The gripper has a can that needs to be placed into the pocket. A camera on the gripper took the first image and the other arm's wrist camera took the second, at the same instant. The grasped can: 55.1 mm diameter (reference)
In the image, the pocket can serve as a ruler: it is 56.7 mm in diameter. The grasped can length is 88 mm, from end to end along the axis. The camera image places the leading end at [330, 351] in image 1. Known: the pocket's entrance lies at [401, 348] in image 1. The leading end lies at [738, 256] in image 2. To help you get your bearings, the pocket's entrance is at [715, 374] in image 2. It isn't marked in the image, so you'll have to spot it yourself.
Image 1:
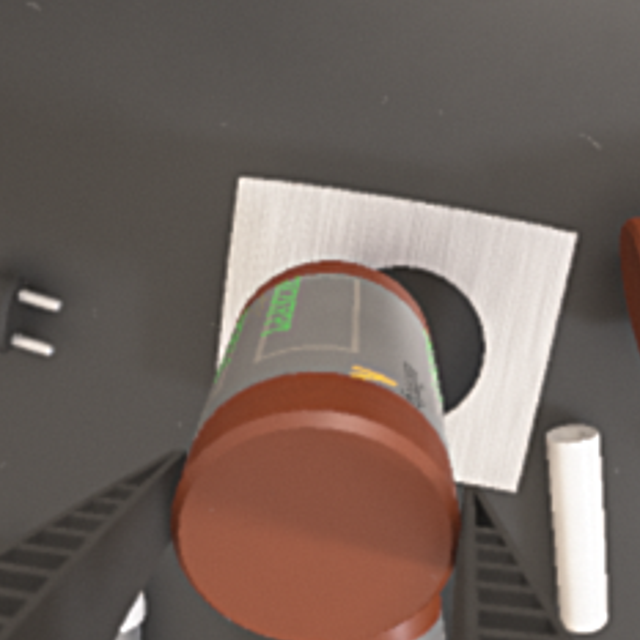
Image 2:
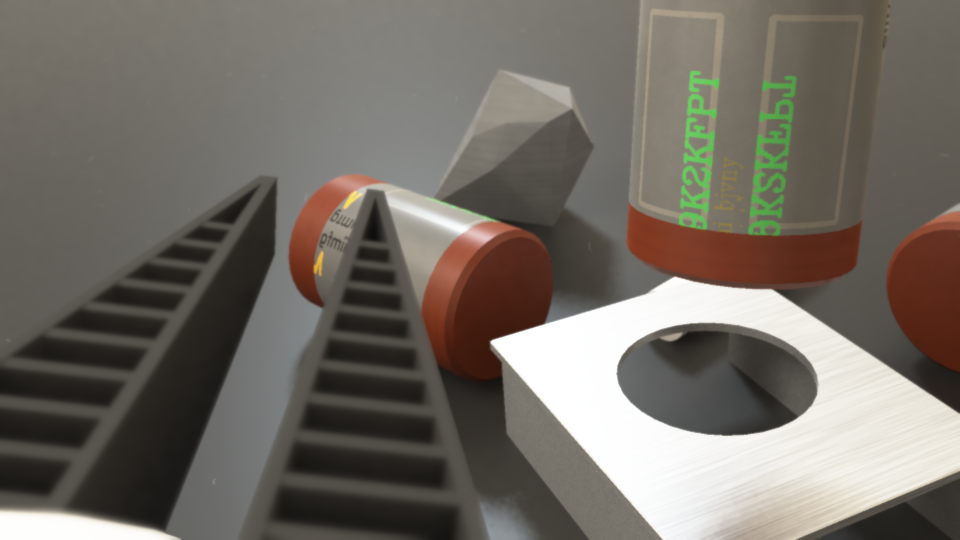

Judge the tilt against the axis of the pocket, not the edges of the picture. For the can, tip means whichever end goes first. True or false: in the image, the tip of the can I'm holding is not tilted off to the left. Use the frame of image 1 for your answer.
False
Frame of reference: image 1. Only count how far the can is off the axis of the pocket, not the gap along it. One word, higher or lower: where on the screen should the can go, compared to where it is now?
lower
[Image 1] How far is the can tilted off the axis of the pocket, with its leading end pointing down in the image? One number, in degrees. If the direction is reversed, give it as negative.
-10
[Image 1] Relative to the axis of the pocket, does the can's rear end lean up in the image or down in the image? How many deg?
10° down
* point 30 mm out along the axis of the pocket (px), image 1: [393, 372]
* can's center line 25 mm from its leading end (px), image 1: [327, 392]
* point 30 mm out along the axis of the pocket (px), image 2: [720, 283]
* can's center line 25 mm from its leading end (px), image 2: [747, 157]
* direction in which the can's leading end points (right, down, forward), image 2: [-0.01, 0.95, 0.30]
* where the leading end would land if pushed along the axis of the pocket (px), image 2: [728, 414]
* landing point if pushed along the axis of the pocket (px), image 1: [354, 316]
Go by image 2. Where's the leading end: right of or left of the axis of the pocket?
right
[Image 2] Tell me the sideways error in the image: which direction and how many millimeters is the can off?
Right, 4.1 mm
